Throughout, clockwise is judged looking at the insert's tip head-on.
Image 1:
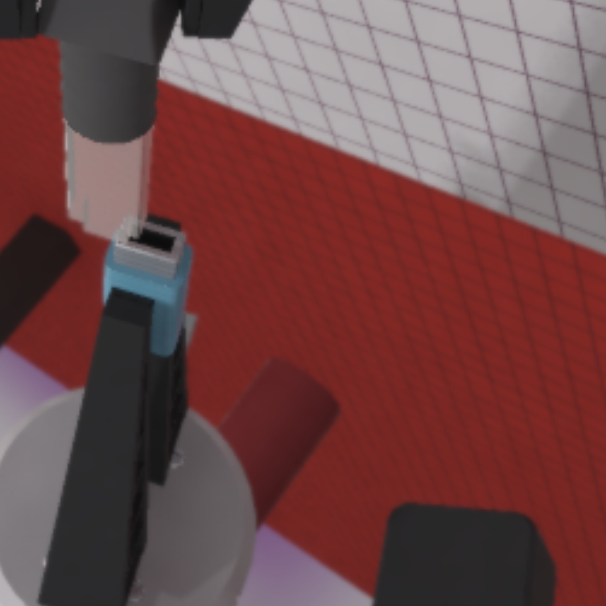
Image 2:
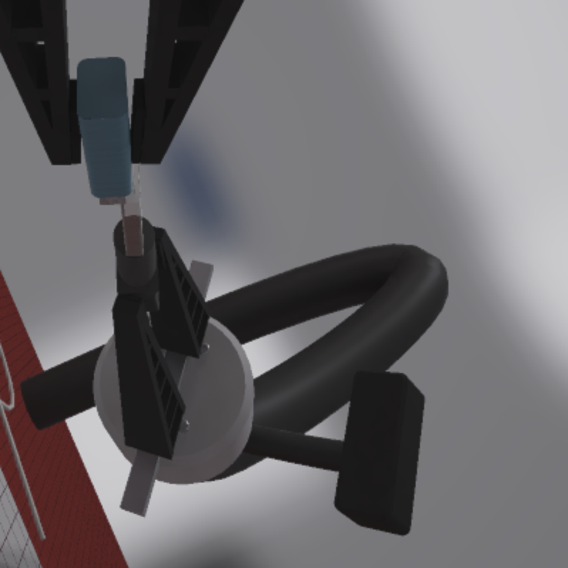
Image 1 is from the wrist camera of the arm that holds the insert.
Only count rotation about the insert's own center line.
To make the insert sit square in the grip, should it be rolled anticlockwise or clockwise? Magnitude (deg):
19° clockwise
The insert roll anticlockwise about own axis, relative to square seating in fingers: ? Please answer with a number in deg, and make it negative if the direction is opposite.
19
